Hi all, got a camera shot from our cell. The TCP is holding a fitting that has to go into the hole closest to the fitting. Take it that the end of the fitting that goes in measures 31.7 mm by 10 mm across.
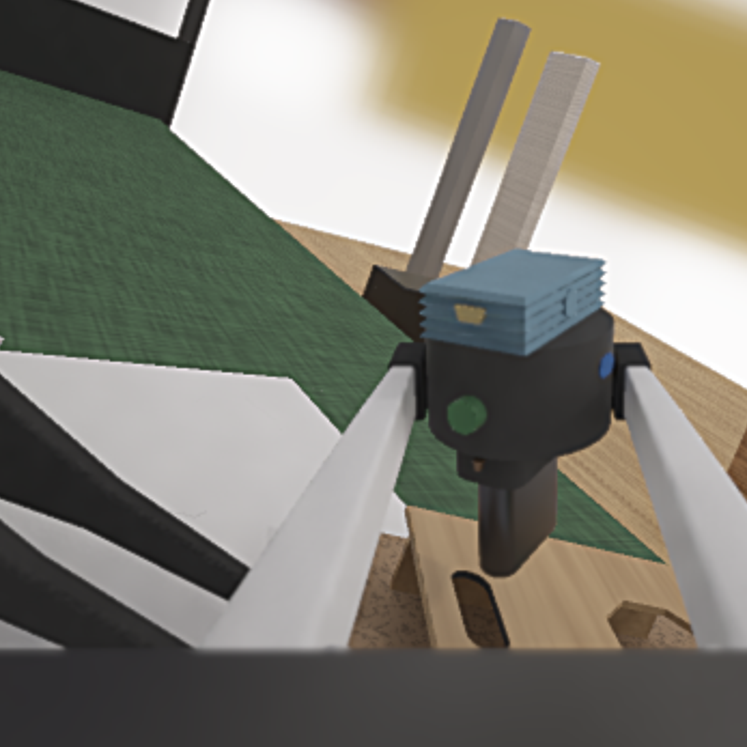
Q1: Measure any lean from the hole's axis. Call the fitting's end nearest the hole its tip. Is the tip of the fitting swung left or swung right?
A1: It's swung right.

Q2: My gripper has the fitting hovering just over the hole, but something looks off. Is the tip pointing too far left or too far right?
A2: Too far right.

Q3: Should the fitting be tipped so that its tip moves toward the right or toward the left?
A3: Its tip should move toward the left.

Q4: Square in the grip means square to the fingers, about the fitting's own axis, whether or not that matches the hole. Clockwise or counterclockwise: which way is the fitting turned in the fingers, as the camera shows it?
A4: clockwise

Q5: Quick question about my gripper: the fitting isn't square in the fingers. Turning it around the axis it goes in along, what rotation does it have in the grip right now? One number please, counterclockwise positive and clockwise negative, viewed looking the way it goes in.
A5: -28°

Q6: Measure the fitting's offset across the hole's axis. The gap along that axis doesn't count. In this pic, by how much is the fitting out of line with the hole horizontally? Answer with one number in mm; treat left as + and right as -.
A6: -3 mm

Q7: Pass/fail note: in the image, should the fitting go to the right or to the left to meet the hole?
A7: To the left

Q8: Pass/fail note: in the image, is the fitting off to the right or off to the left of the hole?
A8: Off to the right

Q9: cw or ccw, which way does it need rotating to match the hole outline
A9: ccw

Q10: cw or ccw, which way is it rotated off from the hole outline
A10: cw

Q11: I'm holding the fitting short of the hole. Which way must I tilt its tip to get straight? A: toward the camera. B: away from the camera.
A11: A
